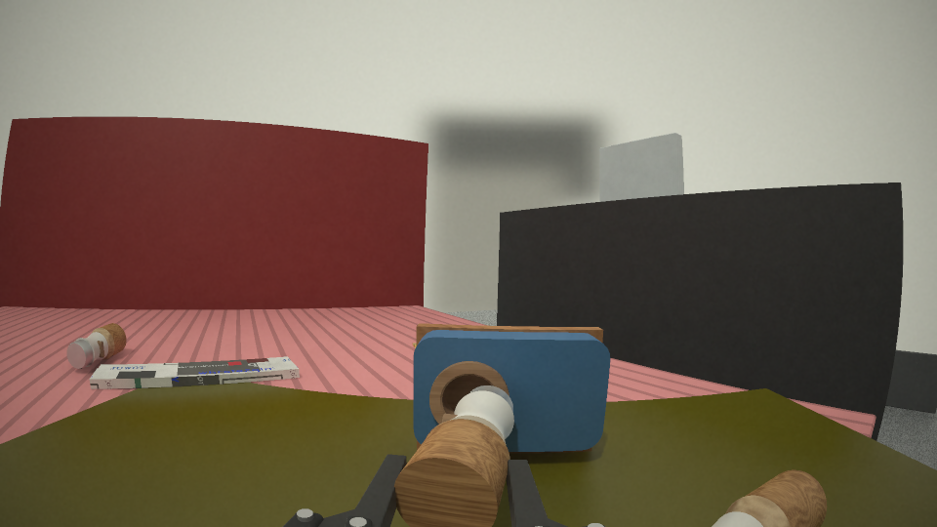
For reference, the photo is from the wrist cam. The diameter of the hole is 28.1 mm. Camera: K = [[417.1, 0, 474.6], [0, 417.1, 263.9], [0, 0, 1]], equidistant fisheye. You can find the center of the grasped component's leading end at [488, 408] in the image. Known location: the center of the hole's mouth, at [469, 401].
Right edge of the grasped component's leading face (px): [512, 409]
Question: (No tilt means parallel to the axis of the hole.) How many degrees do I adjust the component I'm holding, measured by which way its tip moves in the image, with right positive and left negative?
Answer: -10.2°
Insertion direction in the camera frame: [0.01, -0.02, 1.00]
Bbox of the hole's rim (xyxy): [442, 375, 496, 426]
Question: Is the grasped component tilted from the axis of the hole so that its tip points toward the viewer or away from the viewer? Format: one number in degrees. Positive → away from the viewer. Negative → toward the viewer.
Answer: 0.5
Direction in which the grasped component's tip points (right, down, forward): [0.19, -0.02, 0.98]
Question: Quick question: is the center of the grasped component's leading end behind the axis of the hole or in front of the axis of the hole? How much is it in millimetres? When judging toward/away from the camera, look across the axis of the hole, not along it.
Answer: Behind, 2.5 mm
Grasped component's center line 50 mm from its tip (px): [468, 451]
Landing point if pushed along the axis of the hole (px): [488, 405]
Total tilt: 10.2 deg
